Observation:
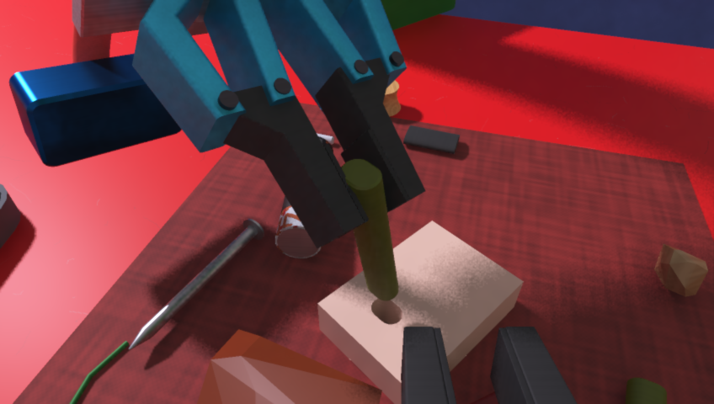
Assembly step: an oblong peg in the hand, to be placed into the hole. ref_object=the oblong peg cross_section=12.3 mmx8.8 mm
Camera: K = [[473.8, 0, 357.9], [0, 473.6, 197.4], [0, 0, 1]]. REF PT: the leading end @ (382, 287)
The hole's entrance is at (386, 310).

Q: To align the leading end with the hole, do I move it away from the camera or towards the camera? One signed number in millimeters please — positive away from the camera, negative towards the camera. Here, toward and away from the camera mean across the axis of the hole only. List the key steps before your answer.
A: Leading end at (382, 287), hole at (386, 310)
Gap along the axis ≈ 13.3 mm
Pushed straight in, it lands at (381, 309)
Its miss has a component of 0.5 px away from the camera
Scale that way ≈ 2.24 px/mm
Offset = 0.5 / 2.24 = 0.2 mm
Answer: -0.2
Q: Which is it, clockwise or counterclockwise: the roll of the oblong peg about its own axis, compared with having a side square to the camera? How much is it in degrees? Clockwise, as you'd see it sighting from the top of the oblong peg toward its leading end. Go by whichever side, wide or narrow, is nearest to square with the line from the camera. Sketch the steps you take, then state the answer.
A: Across its leading end, its midline runs from (375, 294) to (390, 280)
Square to the camera, that would run from (372, 289) to (393, 285)
So it's rolled about 35° counterclockwise
Answer: Counterclockwise, 35°
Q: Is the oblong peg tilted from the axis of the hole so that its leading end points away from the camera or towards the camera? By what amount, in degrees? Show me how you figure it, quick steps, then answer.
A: Leading end at (382, 287)
50 mm back along its center line: (364, 196)
If it were straight, that would be at (390, 177)
The difference has a component of 18.2 px towards the camera
At about 2.29 px/mm, that's 18.2 / 2.29 = 7.9 mm
Its top leans asin(7.9 / 50) = 9° that way, so its leading end points away from the camera
Answer: Away, 9°
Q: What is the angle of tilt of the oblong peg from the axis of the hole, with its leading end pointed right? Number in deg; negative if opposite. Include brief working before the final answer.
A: Leading end at (382, 287)
50 mm back along its center line: (364, 196)
If it were straight, that would be at (390, 177)
The difference has a component of 24.0 px left
At about 3.58 px/mm, that's 24.0 / 3.58 = 6.7 mm
Its top leans asin(6.7 / 50) = 8° that way, so its leading end points right
Answer: +8
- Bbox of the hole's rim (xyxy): [371, 297, 402, 324]
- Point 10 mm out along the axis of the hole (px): (388, 294)
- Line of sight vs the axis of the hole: 36°
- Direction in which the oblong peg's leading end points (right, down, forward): [0.14, 0.64, 0.75]
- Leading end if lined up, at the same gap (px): (388, 288)
